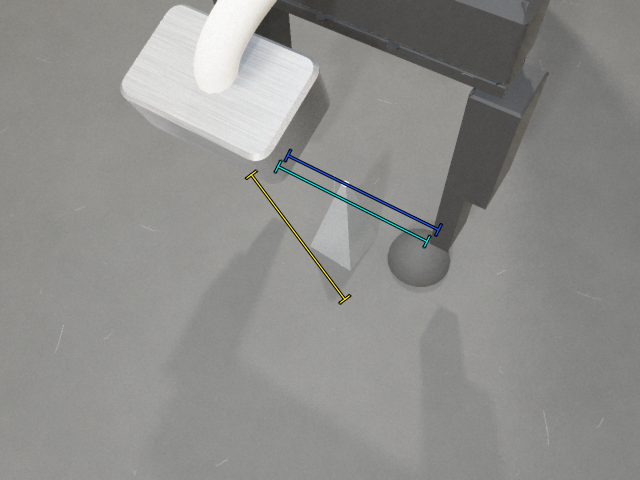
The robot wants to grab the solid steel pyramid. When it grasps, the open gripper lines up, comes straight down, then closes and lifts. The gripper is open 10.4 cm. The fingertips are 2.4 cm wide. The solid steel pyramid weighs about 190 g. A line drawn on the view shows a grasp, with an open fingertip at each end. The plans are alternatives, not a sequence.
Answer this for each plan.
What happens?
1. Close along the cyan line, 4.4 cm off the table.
It's held firmly, and lifts cleanly.
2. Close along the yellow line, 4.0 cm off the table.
The fingers miss it, and close on air.
